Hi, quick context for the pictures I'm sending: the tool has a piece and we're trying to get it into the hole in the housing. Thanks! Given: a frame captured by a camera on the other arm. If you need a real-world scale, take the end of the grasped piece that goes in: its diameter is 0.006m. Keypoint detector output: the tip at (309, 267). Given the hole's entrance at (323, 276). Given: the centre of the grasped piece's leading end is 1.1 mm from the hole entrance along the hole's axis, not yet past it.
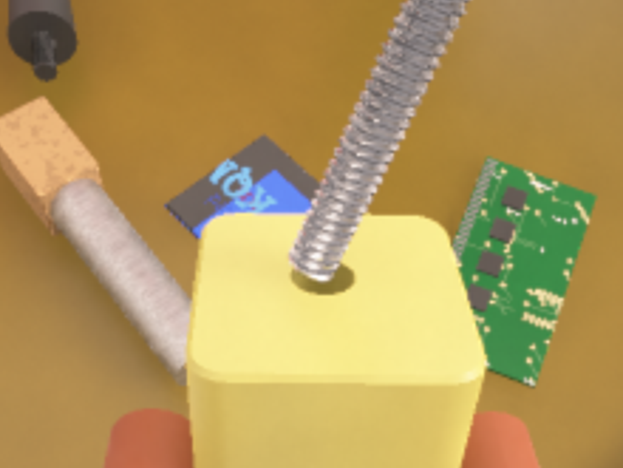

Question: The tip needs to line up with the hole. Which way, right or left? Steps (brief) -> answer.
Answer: Tip at (309, 267), hole at (323, 276)
Gap along the axis ≈ 1.1 mm
Pushed straight in, it lands at (309, 275)
Its miss has a component of 13.8 px left
Scale that way ≈ 8.66 px/mm
Offset = 13.8 / 8.66 = 1.6 mm
Final answer: Right
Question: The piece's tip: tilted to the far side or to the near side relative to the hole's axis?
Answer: Near side
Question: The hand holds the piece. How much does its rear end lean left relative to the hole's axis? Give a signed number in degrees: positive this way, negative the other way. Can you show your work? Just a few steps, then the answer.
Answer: Tip at (309, 267)
20 mm back along its center line: (390, 97)
If it were straight, that would be at (319, 85)
The difference has a component of 72.8 px right
At about 10.26 px/mm, that's 72.8 / 10.26 = 7.1 mm
Its rear end leans asin(7.1 / 20) = 21° that way, so its tip points left
Final answer: -21
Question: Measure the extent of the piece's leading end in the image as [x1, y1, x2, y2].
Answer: [286, 252, 332, 282]
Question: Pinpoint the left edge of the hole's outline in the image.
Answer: (290, 275)
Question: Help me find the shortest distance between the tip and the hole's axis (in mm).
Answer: 1.6
